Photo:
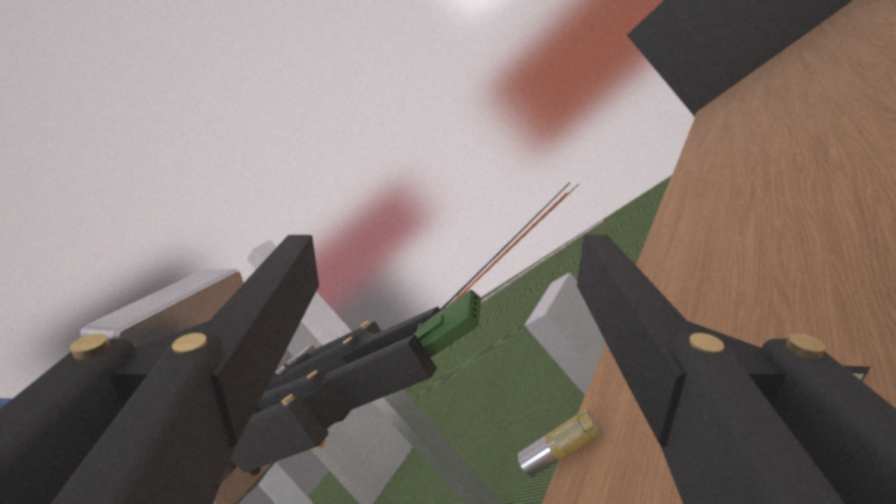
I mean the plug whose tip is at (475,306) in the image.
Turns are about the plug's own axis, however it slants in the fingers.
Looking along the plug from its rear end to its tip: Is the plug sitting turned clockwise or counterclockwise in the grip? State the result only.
Clockwise
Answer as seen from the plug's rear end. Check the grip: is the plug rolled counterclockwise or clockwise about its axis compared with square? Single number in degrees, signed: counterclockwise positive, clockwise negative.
-19
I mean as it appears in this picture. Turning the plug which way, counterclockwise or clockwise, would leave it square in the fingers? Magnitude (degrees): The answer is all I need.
Clockwise, 19°
